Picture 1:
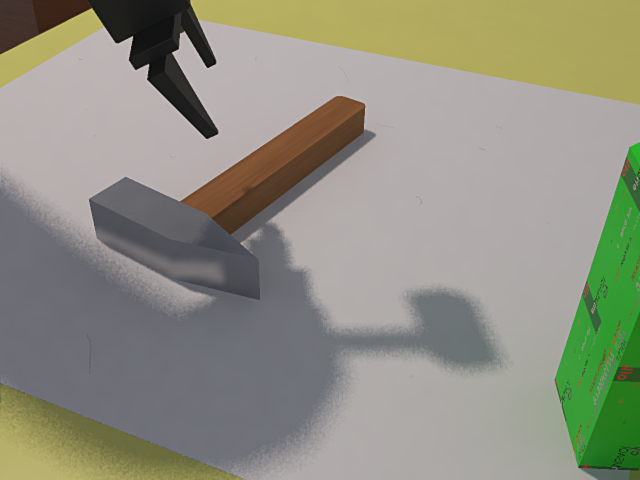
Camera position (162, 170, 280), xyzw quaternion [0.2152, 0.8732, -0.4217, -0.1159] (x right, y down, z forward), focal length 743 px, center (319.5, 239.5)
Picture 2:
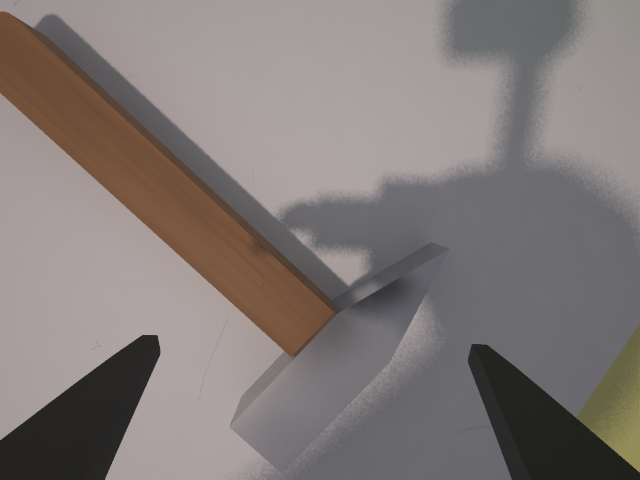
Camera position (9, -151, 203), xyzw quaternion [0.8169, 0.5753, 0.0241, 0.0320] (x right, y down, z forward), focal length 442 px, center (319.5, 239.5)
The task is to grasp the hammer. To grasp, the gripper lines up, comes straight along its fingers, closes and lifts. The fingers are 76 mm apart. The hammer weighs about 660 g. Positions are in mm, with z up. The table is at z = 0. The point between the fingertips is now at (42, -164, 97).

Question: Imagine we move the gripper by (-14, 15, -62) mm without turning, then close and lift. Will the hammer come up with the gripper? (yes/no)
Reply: no

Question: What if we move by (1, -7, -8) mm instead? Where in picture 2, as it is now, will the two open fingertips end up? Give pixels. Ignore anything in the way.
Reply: (146, 346) and (435, 354)

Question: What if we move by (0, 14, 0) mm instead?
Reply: (214, 323) and (525, 332)

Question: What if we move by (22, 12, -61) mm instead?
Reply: (264, 335) and (461, 341)

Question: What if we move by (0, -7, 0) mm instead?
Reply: (133, 352) and (443, 360)
